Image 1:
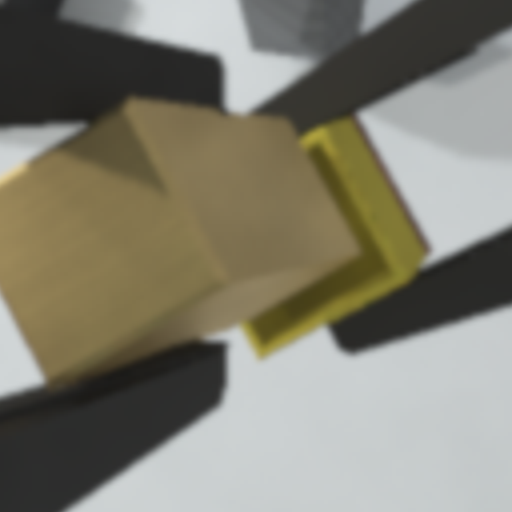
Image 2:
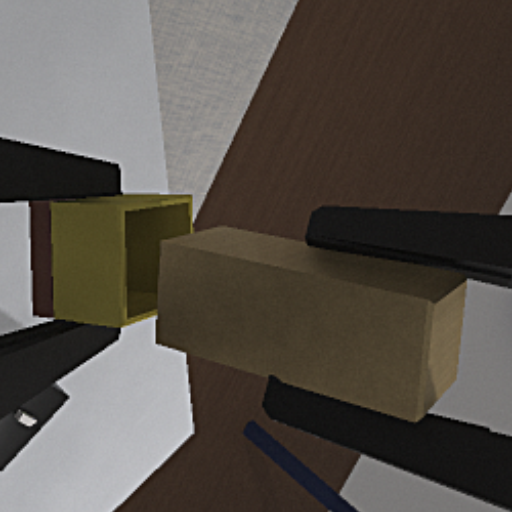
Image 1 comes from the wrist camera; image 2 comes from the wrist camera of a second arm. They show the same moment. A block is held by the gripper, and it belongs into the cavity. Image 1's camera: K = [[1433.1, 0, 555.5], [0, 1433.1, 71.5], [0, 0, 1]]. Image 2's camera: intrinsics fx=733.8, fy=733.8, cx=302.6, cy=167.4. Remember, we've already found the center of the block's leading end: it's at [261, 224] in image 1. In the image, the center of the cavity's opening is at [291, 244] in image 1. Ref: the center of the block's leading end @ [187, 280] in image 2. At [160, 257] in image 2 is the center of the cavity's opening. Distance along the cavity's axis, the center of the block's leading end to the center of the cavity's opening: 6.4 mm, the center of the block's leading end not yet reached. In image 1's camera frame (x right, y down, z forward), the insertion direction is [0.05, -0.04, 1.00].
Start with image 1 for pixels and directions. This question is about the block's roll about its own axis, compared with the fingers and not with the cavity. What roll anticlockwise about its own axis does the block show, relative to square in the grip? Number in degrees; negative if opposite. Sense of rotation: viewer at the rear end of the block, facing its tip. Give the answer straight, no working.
30.4
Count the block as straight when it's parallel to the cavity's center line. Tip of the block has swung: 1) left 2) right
2
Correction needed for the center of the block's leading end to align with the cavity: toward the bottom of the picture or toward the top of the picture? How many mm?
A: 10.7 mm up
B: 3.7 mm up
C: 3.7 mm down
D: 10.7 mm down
C
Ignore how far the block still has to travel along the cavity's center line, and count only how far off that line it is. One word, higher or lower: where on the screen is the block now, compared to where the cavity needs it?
higher
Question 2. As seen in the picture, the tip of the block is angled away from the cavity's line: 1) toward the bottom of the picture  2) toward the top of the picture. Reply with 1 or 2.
1
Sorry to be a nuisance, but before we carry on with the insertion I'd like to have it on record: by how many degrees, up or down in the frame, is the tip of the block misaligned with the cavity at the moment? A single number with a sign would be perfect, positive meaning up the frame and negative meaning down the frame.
-6.4°
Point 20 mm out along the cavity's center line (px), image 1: [252, 271]
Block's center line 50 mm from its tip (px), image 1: [102, 242]
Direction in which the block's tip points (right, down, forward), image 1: [0.10, 0.07, 0.99]
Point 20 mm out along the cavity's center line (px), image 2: [243, 263]
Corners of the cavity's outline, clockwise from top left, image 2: [124, 211], [189, 202], [191, 297], [127, 319]
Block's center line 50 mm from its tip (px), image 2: [425, 339]
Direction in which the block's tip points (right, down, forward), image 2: [-0.88, -0.13, 0.46]
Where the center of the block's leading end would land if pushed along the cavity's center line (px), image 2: [161, 278]
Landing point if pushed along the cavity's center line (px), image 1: [273, 217]
